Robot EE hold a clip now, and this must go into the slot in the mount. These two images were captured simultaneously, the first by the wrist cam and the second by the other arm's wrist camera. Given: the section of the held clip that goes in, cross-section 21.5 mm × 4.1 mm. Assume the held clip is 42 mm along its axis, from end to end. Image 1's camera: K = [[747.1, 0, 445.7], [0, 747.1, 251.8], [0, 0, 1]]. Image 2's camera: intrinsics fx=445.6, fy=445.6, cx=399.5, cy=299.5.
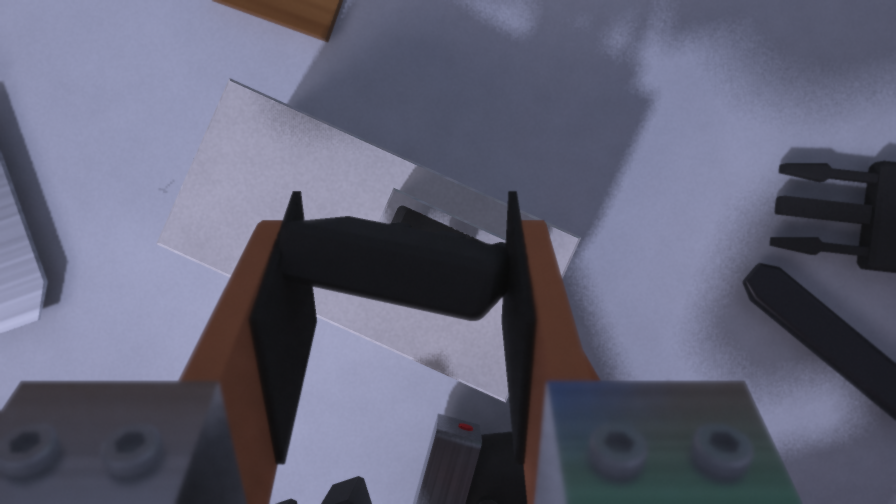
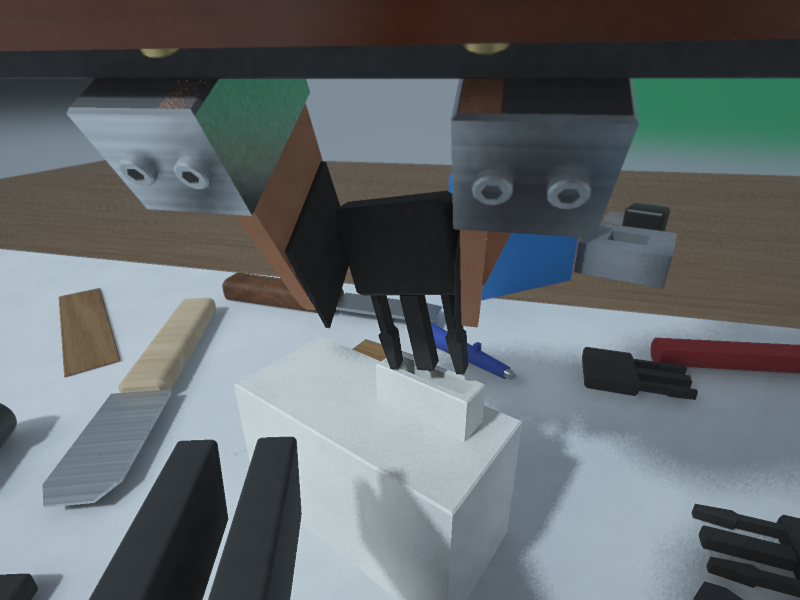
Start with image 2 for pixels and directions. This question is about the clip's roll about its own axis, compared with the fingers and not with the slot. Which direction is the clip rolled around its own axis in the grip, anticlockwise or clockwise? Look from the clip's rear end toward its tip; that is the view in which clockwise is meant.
clockwise
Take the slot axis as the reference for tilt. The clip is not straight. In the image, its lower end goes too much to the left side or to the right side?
right
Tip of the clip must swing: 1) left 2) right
1
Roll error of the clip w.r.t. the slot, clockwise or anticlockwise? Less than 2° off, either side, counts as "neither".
anticlockwise
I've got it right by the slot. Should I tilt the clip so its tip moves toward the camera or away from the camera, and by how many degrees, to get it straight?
Tip toward the camera, 2°
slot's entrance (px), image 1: [453, 243]
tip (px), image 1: [452, 244]
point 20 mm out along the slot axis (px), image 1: [453, 245]
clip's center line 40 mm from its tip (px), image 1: [384, 269]
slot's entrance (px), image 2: [428, 373]
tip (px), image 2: [428, 366]
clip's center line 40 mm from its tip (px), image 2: [392, 209]
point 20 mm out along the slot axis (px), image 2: [430, 300]
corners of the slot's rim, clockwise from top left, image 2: [387, 363], [398, 354], [473, 384], [463, 395]
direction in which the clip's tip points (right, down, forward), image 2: [0.21, 0.87, 0.44]
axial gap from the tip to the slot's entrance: 2.1 mm
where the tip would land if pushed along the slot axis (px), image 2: [428, 373]
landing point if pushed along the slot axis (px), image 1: [452, 244]
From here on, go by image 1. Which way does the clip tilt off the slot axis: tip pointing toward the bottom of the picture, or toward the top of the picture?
up
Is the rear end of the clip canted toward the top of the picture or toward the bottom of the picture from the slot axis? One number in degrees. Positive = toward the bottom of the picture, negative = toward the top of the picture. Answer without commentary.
3
